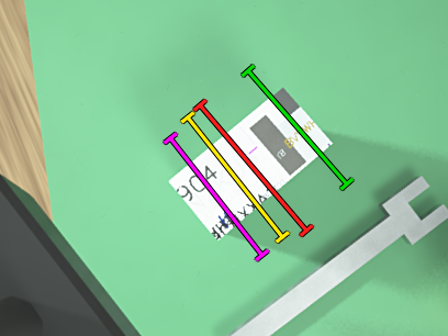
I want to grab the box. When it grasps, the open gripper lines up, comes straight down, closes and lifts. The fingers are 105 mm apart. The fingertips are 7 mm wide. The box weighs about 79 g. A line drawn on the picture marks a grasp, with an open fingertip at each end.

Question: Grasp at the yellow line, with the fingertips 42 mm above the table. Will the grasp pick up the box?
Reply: Yes
